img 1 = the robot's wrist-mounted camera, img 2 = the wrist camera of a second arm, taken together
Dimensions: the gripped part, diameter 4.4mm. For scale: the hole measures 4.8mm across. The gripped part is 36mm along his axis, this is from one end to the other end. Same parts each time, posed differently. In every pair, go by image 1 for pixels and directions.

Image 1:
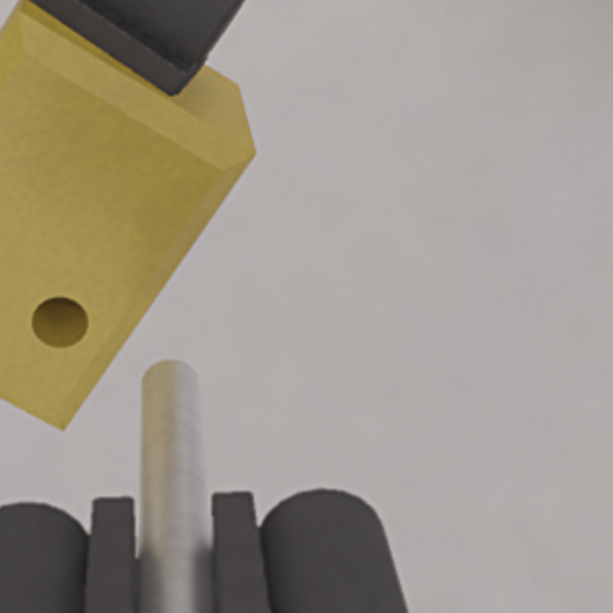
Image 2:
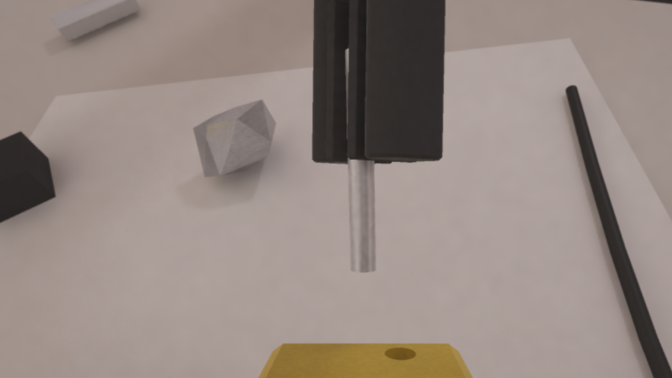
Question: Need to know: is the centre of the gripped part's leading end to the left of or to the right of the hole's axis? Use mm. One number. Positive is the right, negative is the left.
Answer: 9.0
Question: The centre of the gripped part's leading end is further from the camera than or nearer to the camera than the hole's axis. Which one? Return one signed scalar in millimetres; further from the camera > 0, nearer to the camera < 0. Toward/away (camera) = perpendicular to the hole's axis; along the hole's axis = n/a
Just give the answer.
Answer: -1.6
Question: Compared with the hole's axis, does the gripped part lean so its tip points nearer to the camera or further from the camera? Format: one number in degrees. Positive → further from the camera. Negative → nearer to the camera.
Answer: 2
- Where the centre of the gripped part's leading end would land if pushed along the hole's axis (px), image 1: x=167, y=310
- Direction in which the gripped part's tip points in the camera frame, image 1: [-0.03, -0.24, 0.97]

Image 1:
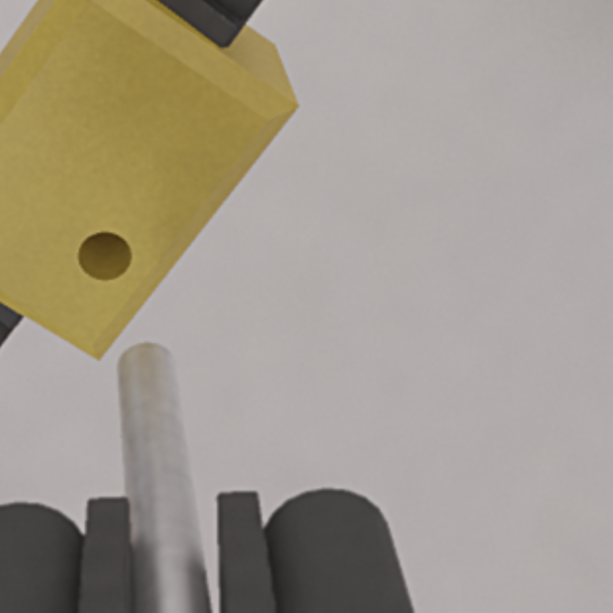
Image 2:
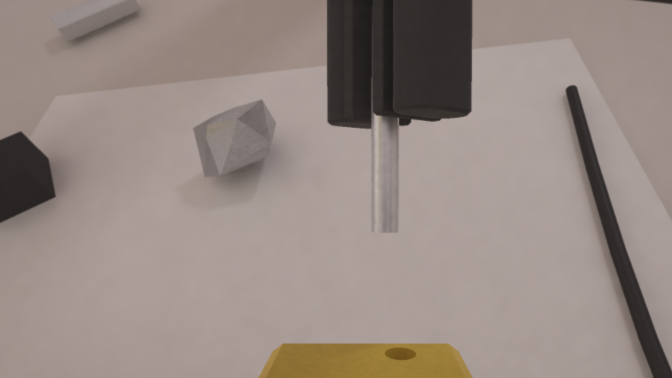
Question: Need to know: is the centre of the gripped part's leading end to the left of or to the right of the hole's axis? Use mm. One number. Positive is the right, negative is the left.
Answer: 3.6
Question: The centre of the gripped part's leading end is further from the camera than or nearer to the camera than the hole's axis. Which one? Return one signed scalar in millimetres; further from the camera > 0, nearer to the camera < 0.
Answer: -0.3
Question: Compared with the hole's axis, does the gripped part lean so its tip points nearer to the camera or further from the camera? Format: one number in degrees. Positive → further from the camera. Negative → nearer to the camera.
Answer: -3
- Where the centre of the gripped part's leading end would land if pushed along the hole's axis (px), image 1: x=145, y=254
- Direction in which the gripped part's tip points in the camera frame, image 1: [-0.10, -0.33, 0.94]

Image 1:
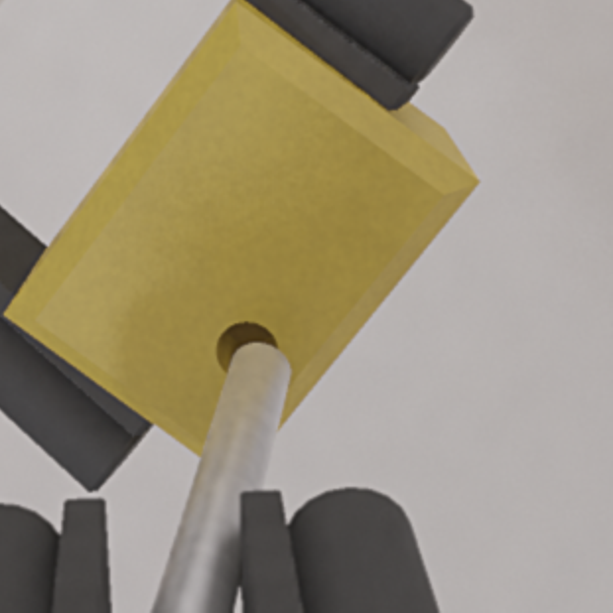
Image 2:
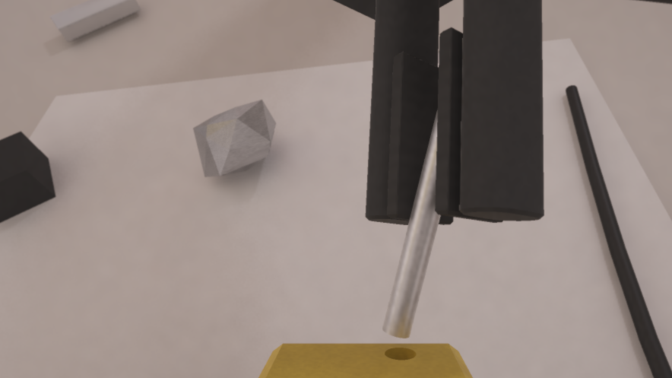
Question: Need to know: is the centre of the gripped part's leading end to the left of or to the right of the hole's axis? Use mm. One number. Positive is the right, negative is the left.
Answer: 1.1
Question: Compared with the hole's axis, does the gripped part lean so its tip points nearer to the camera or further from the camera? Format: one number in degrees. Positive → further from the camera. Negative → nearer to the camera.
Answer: -12
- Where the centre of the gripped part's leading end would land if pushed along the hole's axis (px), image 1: x=261, y=352
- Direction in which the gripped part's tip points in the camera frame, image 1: [0.23, -0.32, 0.92]

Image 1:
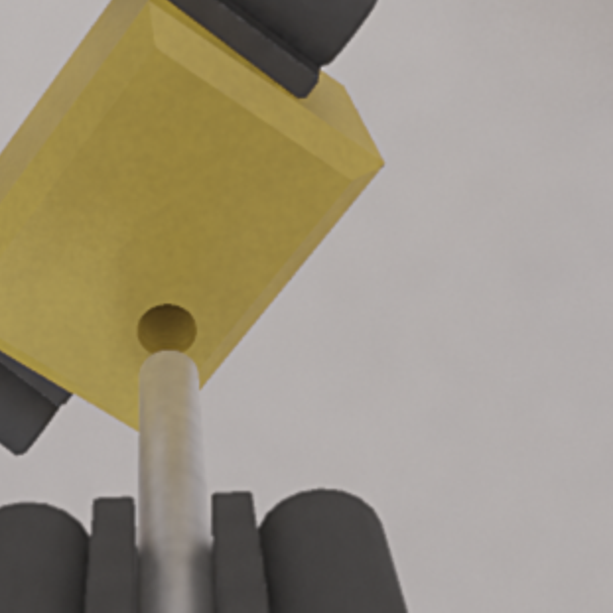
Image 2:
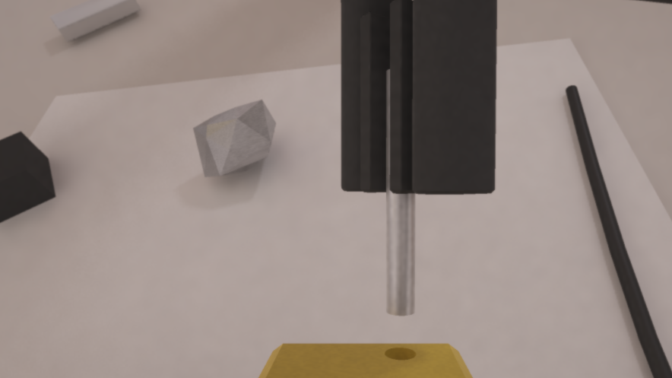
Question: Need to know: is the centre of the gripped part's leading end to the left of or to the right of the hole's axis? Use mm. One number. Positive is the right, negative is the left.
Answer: 0.0
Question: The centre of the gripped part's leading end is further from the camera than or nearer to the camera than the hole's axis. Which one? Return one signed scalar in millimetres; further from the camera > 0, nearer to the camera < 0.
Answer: 0.0
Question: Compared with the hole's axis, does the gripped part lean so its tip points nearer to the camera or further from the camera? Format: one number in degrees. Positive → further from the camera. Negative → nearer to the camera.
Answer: 0
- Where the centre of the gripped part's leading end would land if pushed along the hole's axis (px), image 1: x=166, y=330
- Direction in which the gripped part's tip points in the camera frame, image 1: [-0.03, -0.28, 0.96]
